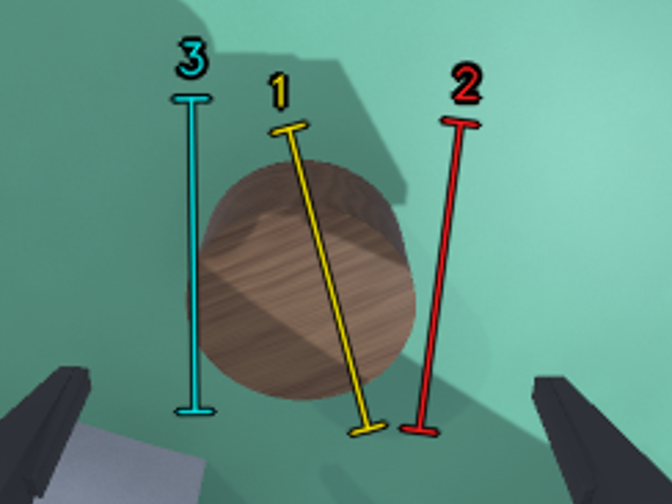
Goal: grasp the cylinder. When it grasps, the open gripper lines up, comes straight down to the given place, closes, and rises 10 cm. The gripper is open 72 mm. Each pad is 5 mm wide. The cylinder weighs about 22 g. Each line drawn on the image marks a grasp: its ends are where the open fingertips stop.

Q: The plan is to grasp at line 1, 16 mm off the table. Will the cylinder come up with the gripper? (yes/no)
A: yes
